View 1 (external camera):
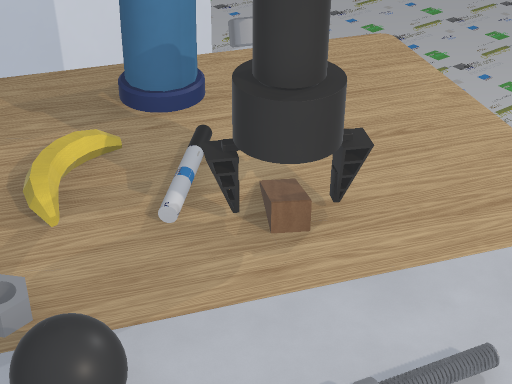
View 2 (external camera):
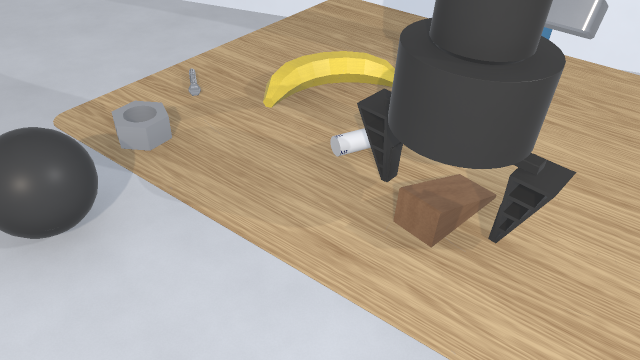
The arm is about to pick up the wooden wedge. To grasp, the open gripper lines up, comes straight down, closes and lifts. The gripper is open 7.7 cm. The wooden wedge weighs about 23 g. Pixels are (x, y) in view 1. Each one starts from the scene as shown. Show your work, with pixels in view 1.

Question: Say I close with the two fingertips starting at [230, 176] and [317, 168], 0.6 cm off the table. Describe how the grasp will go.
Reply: Way in: clear.
Between the pads: nothing. They close 0.9 cm to the side of it.
Answer: The fingers miss it, and close on air.

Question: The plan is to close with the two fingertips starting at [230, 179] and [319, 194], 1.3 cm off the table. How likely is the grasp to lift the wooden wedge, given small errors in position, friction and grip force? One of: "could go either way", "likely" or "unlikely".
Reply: Way in: clear.
The fingers overlap it by 0.5 cm from their tips.
They meet a corner or a slope.
That's too steep for friction to hold.
Answer: unlikely
